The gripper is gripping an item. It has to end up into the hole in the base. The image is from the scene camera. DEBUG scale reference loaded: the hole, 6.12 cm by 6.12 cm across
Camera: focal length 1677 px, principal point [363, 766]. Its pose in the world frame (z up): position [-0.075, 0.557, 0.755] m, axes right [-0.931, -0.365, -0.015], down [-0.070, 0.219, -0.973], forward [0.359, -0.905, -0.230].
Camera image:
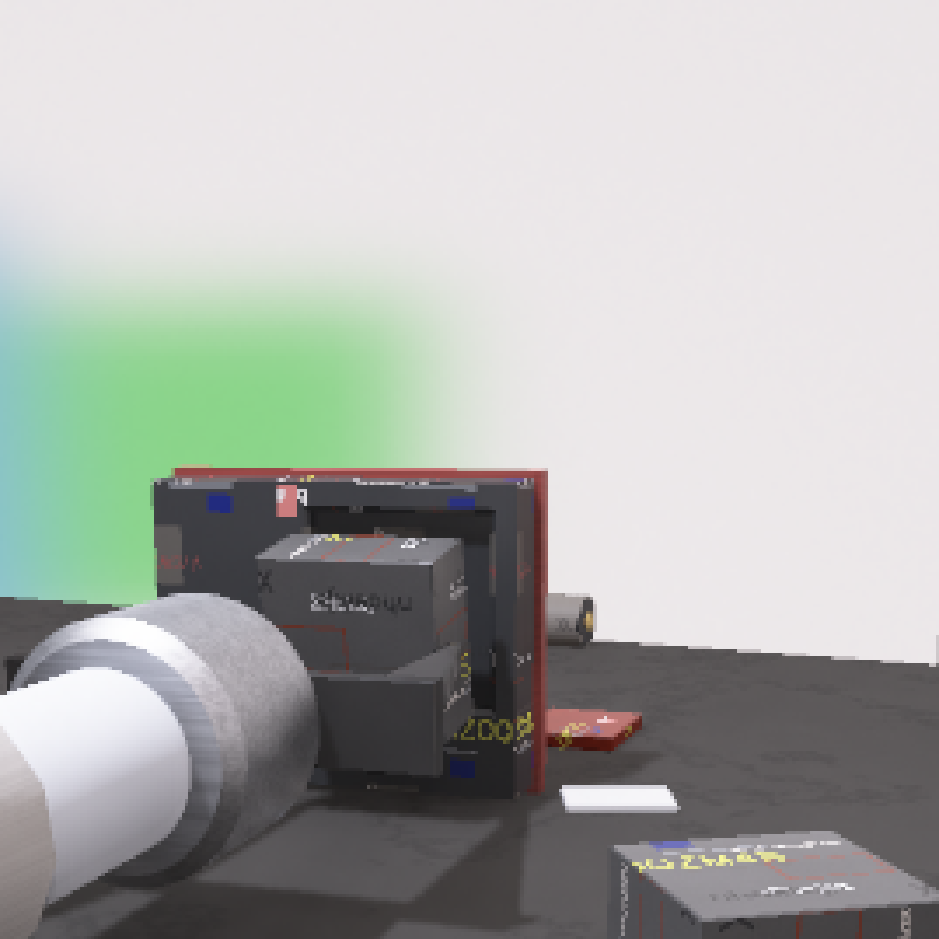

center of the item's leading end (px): [383, 623]
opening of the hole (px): [397, 610]
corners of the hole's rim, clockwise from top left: [307, 512], [489, 515], [488, 710], [311, 699]
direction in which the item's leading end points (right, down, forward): [0.39, -0.39, 0.84]
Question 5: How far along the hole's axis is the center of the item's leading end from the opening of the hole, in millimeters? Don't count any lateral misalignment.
Unclear at this size: probably 0 to 27 mm. A closer look would settle it.
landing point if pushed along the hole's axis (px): [396, 618]
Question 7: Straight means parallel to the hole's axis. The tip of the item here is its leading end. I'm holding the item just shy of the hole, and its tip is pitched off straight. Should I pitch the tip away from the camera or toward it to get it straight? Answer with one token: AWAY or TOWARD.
AWAY
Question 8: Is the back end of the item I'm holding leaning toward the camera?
No.
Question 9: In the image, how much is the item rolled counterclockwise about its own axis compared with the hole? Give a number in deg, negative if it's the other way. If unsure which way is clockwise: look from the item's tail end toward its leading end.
0
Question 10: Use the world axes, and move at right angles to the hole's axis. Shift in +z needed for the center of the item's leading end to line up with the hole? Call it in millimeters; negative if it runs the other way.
2.5
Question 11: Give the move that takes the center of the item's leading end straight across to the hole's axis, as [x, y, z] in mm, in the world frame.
[-0.3, 0.0, 2.5]
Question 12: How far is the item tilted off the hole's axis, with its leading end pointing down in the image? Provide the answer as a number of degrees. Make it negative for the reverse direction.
-9
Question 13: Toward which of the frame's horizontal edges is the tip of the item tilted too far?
Toward the top edge
